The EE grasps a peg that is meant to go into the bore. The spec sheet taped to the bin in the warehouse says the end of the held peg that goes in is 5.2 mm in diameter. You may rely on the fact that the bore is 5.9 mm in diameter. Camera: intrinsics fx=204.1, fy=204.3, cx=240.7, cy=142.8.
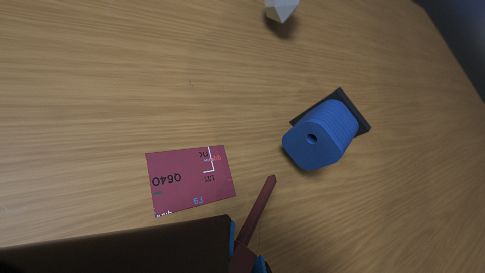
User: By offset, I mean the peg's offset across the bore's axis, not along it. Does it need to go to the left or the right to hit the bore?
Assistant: right
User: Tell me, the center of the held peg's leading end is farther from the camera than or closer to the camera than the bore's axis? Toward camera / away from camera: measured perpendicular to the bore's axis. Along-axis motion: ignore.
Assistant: Farther
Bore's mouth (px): (311,138)
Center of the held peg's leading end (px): (274,175)
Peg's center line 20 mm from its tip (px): (259,206)
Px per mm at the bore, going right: 1.8
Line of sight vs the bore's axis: 40°
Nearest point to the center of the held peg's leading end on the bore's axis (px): (283,171)
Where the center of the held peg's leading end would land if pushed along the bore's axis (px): (301,144)
